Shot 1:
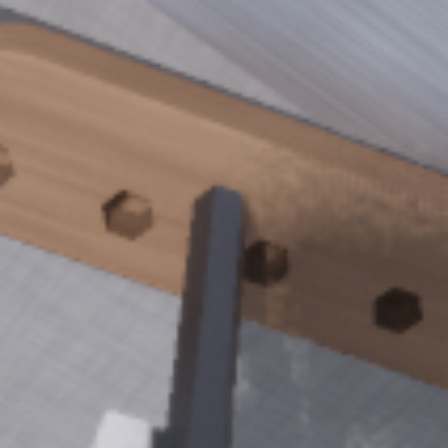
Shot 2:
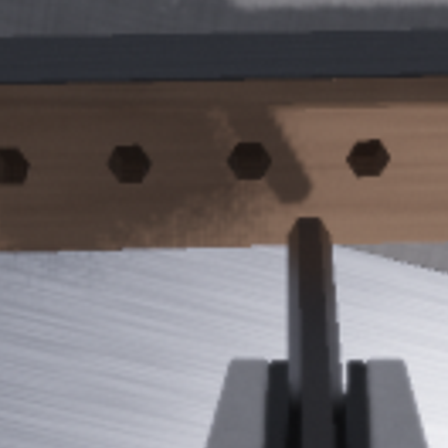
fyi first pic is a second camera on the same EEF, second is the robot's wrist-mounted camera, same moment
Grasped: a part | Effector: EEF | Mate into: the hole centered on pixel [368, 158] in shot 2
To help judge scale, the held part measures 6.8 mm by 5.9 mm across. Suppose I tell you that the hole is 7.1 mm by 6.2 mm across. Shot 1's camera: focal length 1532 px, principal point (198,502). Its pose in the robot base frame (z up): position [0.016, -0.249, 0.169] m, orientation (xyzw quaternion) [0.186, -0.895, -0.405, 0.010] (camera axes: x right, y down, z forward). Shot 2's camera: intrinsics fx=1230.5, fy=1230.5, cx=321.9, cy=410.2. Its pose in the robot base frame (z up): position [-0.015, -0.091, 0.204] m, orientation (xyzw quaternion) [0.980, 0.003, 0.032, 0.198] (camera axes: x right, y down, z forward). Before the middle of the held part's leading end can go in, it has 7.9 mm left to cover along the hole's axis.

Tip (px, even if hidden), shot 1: (220,207)
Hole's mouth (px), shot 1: (128,215)
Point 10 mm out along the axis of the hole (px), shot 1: (119,250)
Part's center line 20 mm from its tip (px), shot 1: (211,302)
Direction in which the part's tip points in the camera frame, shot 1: [0.06, -0.66, 0.75]
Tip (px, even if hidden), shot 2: (308,234)
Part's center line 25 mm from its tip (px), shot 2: (311,303)
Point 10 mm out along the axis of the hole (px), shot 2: (374,186)
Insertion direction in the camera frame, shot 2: [-0.06, -0.58, 0.81]
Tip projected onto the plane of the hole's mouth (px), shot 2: (306,211)
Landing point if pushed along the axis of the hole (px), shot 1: (223,180)

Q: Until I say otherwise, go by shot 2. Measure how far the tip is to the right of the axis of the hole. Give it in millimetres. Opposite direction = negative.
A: -10.9

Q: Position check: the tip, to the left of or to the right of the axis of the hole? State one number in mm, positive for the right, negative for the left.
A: -10.9

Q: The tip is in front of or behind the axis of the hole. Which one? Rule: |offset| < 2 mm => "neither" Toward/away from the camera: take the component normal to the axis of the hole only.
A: Behind

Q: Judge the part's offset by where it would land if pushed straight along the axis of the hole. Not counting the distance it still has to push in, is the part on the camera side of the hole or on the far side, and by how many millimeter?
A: On the far side, 7.1 mm.

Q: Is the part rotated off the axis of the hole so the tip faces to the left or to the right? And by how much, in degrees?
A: Right, 1 degree

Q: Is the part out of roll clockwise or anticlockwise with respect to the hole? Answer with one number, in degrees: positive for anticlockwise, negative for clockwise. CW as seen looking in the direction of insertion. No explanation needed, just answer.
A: 0

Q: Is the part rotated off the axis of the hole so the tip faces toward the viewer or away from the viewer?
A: Away

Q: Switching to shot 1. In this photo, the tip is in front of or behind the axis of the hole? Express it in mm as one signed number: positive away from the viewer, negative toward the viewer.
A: -7.0
